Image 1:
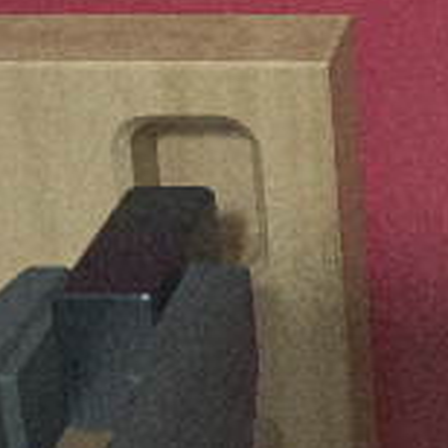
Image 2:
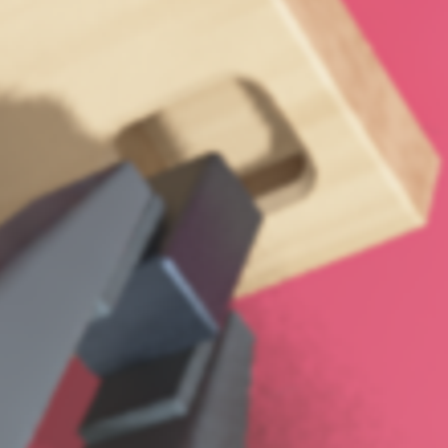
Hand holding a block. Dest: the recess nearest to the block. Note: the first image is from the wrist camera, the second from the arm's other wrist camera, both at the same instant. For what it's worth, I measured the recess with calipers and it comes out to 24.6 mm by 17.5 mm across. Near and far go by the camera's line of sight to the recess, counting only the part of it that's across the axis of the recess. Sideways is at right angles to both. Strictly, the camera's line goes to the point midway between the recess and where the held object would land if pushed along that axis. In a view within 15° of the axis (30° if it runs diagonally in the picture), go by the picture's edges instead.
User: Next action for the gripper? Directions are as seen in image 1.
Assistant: It's lined up and straight, so push it straight in.
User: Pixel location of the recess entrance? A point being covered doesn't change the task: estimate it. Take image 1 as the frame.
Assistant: (191, 204)
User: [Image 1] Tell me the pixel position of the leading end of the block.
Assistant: (177, 247)
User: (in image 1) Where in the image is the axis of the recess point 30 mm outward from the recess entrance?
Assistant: (113, 336)
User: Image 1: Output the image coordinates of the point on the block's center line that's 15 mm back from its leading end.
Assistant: (138, 315)
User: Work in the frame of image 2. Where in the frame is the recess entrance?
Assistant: (204, 162)
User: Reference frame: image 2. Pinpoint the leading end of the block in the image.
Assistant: (184, 208)
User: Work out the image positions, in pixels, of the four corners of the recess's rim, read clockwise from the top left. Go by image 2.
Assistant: (98, 141), (244, 75), (314, 182), (168, 241)
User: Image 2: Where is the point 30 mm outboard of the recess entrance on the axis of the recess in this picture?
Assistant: (138, 291)
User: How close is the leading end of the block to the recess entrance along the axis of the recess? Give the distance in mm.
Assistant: 9.7 mm
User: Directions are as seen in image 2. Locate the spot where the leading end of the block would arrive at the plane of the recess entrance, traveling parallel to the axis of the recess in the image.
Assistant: (203, 170)
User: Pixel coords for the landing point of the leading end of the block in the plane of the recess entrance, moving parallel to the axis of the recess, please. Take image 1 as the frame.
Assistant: (198, 209)
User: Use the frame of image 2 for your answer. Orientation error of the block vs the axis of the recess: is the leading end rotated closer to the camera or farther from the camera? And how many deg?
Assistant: 0.3° closer
